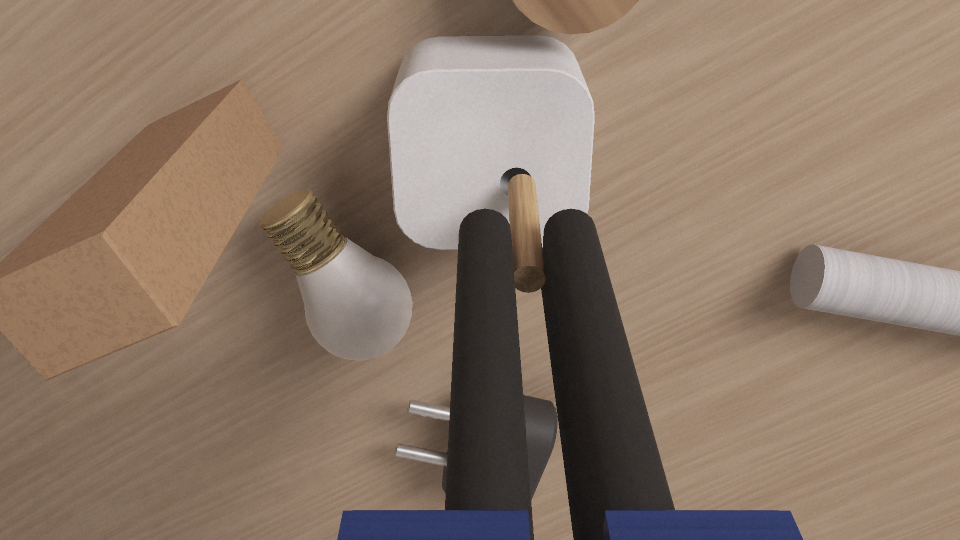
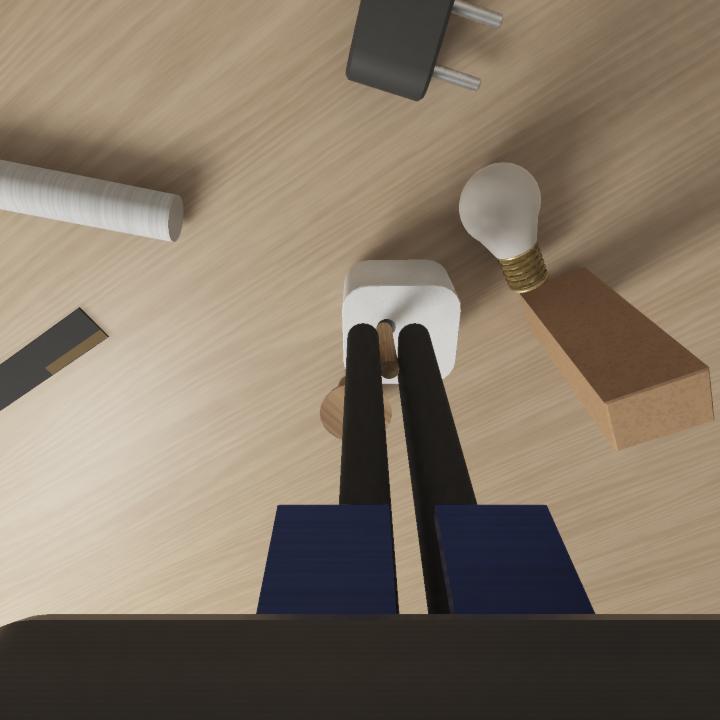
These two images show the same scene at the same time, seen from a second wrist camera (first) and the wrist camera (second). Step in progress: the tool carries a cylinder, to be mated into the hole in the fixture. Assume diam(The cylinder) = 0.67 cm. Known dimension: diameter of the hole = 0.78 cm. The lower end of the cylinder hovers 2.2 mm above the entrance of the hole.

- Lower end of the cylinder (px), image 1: (521, 186)
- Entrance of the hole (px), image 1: (516, 182)
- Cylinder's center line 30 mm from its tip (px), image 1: (527, 258)
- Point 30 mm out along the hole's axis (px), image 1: (522, 241)
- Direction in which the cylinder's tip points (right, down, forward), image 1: [0.01, -0.58, 0.81]
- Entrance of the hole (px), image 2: (386, 327)
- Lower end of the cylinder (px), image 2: (383, 330)
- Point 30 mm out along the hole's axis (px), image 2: (390, 365)
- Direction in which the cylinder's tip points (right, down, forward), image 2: [-0.01, -0.41, 0.91]
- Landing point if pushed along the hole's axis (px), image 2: (383, 327)
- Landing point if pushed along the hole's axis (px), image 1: (521, 182)

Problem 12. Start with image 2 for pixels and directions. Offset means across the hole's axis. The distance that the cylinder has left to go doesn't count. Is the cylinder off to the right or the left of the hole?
It's off to the left.

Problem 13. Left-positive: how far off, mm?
1 mm

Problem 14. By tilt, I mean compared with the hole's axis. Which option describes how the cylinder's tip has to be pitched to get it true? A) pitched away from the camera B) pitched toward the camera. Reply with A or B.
B

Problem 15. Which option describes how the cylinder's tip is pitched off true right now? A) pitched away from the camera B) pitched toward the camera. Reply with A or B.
A

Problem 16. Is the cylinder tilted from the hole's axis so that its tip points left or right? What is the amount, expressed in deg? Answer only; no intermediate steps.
Left, 1°
